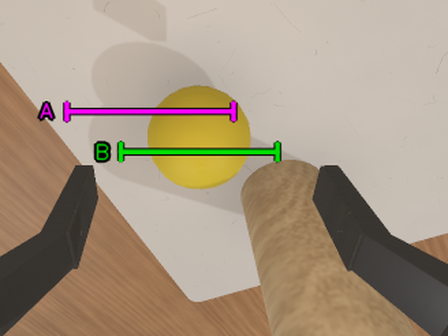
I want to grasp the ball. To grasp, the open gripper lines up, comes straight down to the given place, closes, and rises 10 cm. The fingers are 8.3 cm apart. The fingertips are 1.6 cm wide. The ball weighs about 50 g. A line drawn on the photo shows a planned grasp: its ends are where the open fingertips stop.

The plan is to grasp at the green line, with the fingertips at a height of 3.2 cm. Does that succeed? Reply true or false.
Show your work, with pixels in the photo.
Open fingertips: (120, 151) and (277, 151)
Way in: clear.
The fingers overlap it by 2.3 cm from their tips.
Width at the pads: 5.3 cm
Once gripped, the pads press on it about 10° from head-on.
Weight: about 50 g
Center of mass: (198, 136), 0.7 cm horizontally from the middle of where it's gripped
The pads can hold that.
Answer: true
